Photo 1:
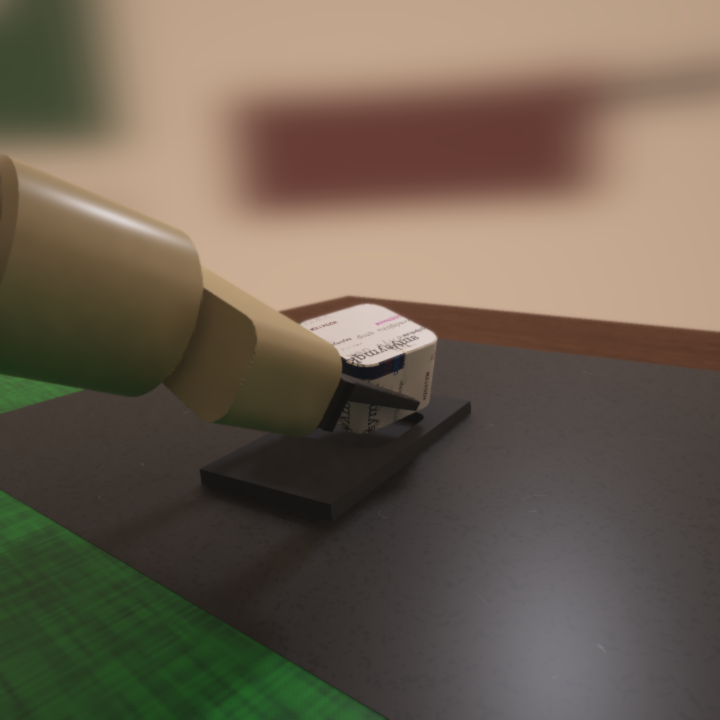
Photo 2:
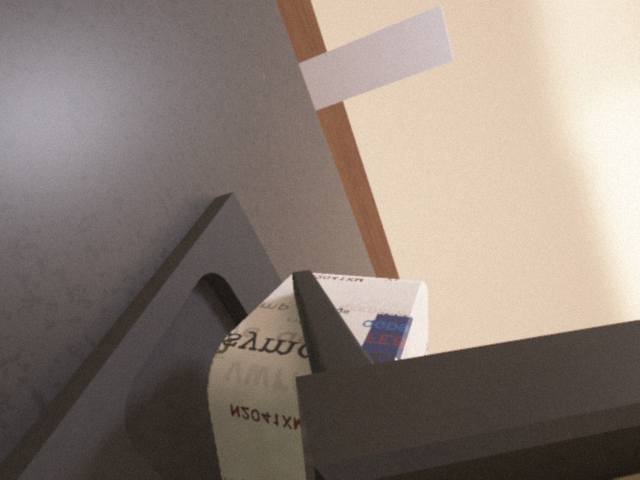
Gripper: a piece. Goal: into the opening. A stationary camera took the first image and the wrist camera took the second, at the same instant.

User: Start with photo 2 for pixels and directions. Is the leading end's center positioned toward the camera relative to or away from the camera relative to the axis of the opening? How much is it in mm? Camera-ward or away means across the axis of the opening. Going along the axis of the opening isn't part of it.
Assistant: 2.3 mm away
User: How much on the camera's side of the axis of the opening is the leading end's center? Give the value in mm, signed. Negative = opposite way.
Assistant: -2.3
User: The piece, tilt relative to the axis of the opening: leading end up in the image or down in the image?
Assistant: up
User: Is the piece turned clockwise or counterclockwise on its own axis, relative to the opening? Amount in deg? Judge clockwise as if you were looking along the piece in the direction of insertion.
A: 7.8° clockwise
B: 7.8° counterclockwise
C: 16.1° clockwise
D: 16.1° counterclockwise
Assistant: C
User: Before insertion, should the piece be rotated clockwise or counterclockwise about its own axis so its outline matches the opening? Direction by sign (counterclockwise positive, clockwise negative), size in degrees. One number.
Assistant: 16.1
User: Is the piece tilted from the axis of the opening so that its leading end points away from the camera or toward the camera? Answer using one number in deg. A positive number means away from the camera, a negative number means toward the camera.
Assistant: -4.6
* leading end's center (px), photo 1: [362, 396]
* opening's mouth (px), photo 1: [360, 423]
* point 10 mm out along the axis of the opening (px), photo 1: [359, 406]
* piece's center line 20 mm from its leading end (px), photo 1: [364, 364]
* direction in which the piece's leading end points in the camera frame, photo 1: [-0.05, 0.88, 0.48]
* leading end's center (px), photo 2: [273, 391]
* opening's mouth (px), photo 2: [223, 393]
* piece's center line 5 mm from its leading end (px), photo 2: [289, 394]
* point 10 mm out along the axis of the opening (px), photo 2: [252, 390]
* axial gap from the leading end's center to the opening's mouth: 15.7 mm
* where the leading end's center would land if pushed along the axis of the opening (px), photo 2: [227, 395]
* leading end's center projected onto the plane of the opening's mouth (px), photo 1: [364, 423]
